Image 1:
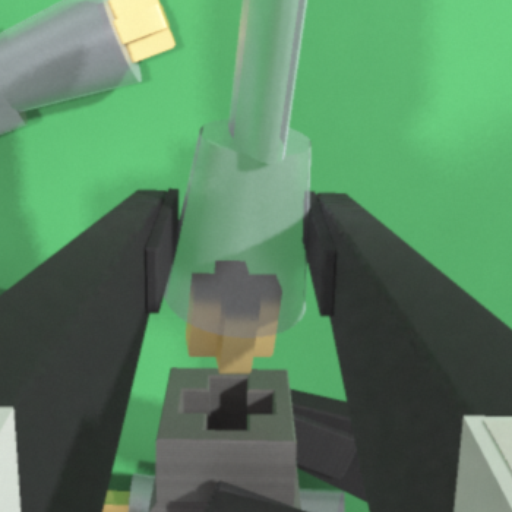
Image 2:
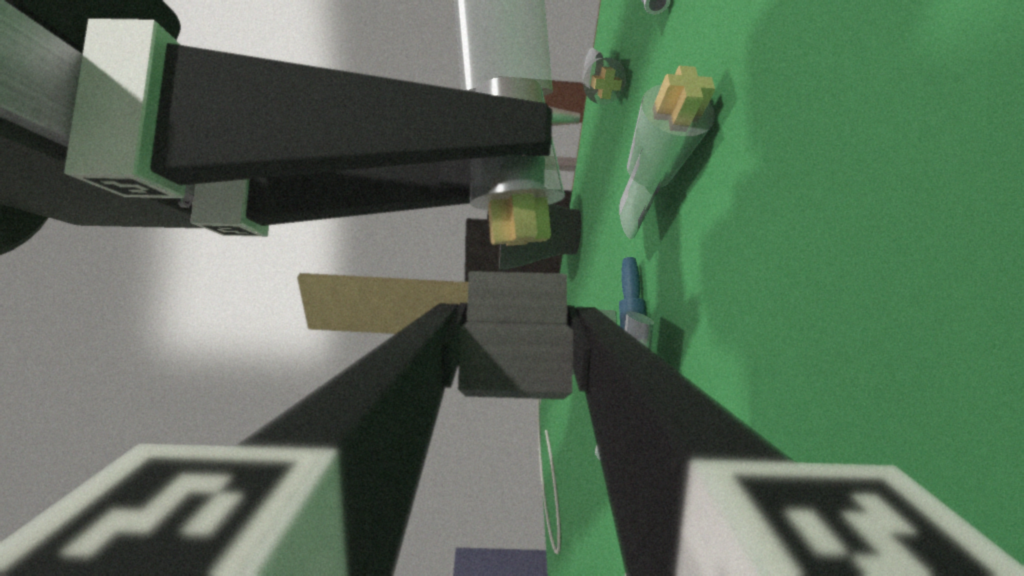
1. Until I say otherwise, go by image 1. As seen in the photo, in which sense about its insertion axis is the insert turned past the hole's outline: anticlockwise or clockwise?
anticlockwise
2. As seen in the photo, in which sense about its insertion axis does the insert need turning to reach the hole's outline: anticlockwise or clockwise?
clockwise
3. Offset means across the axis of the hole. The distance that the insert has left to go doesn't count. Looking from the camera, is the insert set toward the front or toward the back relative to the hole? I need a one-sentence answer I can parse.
It is set toward the back.
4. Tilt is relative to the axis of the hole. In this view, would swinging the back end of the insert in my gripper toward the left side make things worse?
No
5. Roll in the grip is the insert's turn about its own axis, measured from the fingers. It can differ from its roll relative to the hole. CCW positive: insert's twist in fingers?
+9.7°
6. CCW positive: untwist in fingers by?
-9.7°
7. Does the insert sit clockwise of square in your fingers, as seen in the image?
No
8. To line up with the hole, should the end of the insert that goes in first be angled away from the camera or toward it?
toward
